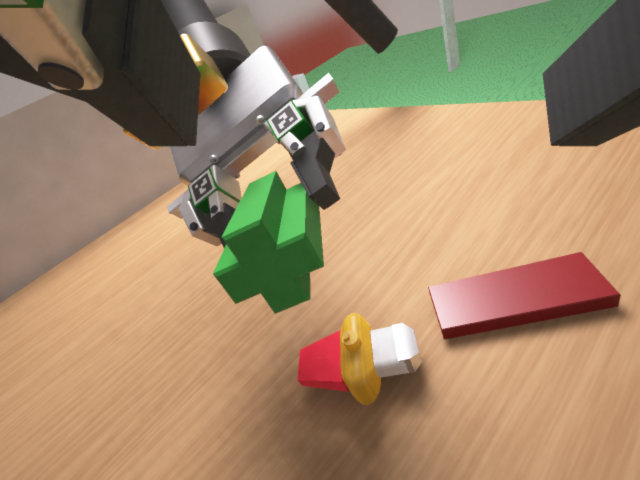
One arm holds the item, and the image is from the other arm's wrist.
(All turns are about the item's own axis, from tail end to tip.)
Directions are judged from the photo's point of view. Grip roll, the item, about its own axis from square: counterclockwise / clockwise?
clockwise
